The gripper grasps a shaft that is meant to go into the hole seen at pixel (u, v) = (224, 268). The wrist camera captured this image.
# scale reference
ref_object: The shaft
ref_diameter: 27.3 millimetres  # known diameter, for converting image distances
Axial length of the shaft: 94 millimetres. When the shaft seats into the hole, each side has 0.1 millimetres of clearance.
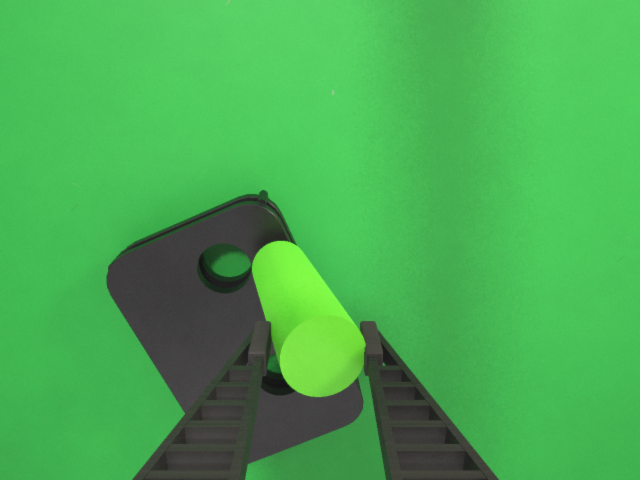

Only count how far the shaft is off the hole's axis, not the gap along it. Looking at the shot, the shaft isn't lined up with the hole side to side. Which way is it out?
Right
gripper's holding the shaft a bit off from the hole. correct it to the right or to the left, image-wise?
to the left
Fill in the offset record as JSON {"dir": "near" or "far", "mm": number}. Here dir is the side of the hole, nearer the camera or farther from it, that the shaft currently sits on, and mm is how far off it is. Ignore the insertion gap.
{"dir": "near", "mm": 10.0}
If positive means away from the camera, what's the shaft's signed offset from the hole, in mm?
-10.0 mm
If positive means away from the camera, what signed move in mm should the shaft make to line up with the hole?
+10.0 mm
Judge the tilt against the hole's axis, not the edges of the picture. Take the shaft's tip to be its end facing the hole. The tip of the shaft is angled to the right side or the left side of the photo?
It is angled to the left side.
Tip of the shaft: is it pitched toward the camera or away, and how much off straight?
Away, 6.9°
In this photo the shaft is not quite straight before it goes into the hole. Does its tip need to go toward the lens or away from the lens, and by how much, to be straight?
Toward the lens, 6.9°
